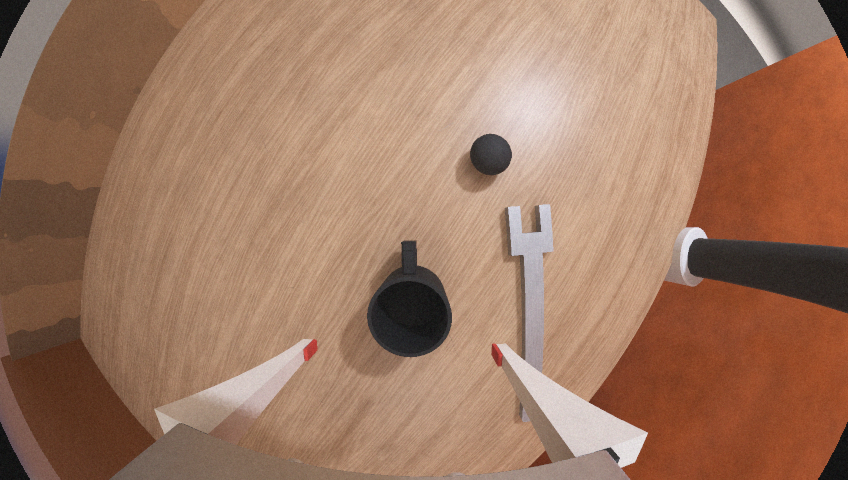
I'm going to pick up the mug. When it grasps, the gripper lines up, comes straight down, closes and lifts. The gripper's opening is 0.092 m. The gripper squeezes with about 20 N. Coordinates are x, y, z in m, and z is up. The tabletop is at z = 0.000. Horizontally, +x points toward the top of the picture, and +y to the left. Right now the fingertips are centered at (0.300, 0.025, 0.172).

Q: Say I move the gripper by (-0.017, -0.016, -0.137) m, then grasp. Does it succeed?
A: No

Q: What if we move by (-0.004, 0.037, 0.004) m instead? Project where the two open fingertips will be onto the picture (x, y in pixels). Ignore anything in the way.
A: (256, 347) and (419, 361)

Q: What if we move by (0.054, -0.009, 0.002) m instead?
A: (326, 243) and (513, 245)

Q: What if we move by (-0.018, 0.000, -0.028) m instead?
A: (335, 353) and (479, 357)

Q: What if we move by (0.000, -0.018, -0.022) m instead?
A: (357, 332) and (511, 332)

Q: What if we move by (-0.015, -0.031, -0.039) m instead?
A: (384, 346) and (521, 344)

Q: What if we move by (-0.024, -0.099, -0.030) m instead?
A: (488, 363) and (606, 349)

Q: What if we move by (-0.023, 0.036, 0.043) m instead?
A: (227, 409) and (421, 439)
